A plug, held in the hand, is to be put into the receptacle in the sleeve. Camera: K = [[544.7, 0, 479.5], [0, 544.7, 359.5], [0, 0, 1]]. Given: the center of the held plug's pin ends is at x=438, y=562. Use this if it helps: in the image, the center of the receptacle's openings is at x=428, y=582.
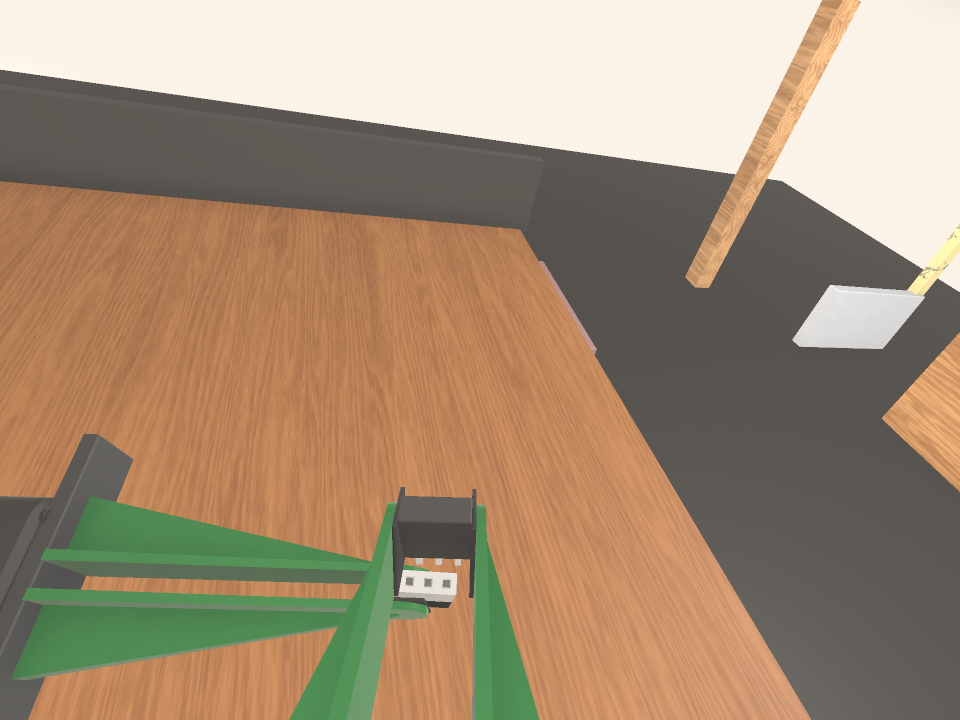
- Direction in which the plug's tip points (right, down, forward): [-0.03, 0.65, 0.76]
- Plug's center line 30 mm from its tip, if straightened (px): x=449, y=530
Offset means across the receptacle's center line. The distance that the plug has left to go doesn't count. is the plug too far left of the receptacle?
no
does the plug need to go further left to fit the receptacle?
yes
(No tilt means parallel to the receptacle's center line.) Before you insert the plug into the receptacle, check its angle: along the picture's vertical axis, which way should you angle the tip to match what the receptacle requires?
Up
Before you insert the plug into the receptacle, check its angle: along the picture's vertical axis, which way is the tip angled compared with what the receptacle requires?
Down
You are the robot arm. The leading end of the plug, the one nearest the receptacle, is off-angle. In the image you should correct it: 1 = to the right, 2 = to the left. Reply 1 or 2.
2
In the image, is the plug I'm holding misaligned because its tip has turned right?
Yes
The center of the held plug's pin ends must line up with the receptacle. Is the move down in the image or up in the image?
Down
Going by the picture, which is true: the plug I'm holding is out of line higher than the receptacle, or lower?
higher
